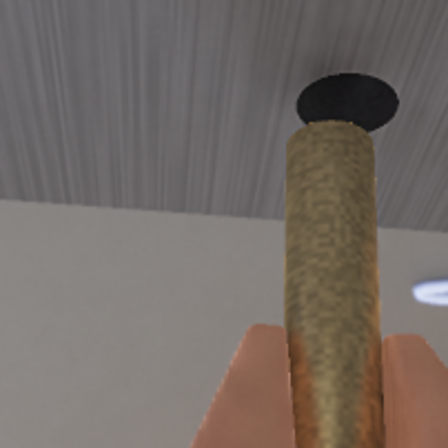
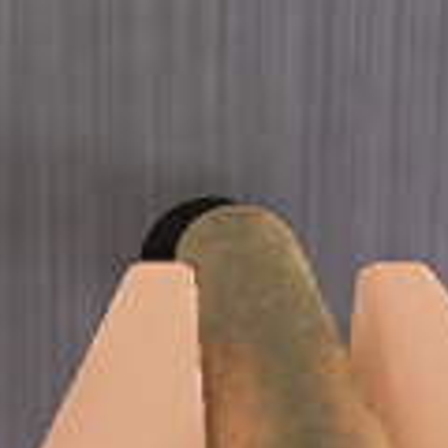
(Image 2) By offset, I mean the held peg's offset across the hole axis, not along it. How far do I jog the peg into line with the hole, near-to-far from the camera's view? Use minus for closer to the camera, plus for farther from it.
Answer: +1 mm

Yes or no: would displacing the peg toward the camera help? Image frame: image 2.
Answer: No

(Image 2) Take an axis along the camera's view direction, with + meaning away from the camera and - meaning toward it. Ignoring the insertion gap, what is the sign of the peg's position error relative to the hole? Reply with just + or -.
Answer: -

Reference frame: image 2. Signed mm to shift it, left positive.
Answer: 2 mm
